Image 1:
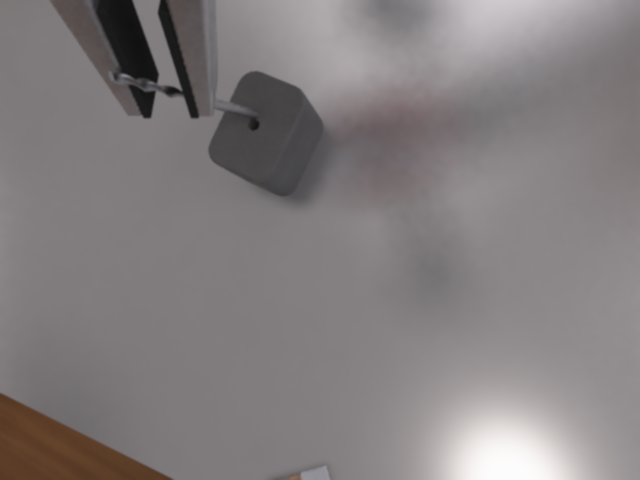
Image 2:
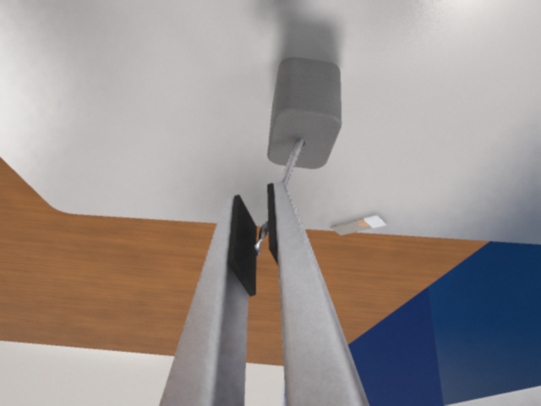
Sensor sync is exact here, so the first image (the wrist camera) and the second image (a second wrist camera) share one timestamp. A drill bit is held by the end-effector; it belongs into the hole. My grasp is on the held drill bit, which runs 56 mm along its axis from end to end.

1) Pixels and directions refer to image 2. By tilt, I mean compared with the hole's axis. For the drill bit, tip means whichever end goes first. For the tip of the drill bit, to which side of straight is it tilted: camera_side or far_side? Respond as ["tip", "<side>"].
["tip", "camera_side"]
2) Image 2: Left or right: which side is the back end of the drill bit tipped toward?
Left
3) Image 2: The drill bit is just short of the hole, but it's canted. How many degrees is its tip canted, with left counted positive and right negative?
-18°
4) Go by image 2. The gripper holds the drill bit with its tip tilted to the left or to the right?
The tip is tilted to the right.
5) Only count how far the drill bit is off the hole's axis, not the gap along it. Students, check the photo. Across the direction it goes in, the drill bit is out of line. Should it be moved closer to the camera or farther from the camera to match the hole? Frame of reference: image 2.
Farther
